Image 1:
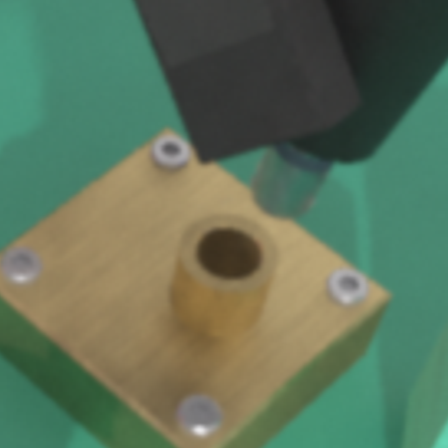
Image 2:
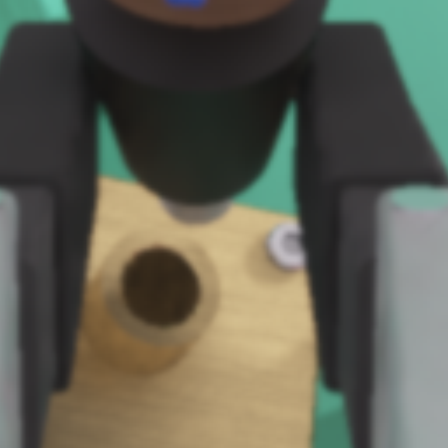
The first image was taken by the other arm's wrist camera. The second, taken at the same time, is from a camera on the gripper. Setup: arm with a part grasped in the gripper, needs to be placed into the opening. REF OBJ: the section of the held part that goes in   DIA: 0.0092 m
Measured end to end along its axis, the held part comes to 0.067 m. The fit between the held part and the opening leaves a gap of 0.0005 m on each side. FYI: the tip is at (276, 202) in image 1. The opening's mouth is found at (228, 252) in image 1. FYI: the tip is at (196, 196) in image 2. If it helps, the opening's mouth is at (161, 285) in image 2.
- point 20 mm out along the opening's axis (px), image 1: (252, 163)
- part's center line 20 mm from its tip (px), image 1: (335, 88)
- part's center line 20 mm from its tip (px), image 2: (196, 110)
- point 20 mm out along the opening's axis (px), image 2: (205, 224)
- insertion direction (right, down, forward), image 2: [-0.27, 0.52, 0.81]
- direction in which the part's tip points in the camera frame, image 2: [0.00, 0.60, 0.80]
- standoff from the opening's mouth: 15.8 mm
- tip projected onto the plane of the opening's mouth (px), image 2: (163, 245)
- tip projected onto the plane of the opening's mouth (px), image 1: (256, 270)

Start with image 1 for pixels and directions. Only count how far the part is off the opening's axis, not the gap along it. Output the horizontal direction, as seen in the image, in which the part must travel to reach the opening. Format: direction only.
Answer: left

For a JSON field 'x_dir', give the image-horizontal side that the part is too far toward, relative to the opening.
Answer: right

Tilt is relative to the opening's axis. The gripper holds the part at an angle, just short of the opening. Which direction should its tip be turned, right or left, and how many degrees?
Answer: Right, 10 degrees

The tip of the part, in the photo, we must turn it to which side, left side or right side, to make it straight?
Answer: right

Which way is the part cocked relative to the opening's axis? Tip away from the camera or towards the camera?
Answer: towards

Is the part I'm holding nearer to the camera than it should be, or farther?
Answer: It's nearer than it should be.
